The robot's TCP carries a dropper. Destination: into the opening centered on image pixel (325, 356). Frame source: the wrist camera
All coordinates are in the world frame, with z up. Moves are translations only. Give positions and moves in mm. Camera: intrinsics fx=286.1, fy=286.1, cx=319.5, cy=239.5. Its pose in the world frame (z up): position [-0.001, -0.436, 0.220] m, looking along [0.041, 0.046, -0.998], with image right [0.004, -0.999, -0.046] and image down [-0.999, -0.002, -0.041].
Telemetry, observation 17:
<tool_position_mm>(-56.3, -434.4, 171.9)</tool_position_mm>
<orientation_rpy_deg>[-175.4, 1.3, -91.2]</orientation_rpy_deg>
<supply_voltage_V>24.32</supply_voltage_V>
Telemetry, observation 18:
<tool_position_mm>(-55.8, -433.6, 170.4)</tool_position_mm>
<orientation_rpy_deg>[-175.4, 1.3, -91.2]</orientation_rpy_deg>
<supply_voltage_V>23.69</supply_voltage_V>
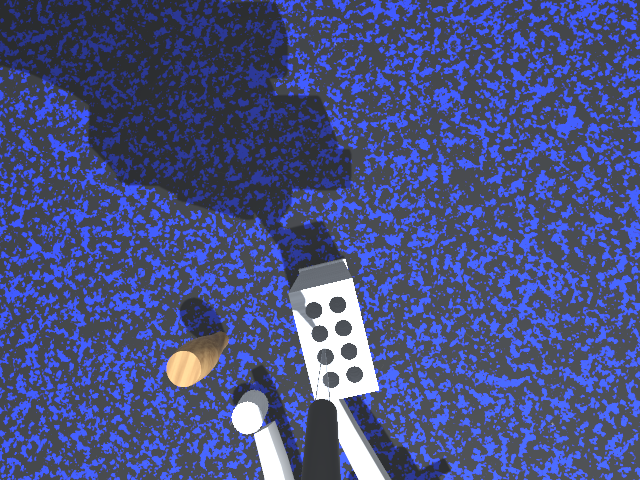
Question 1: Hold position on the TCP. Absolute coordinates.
(-55.8, -433.6, 170.4)
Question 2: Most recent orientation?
[-175.4, 1.3, -91.2]
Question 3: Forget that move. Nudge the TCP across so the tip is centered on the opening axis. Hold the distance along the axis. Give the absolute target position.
(-63.8, -434.3, 169.7)
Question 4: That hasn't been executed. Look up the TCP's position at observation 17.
(-56.3, -434.4, 171.9)
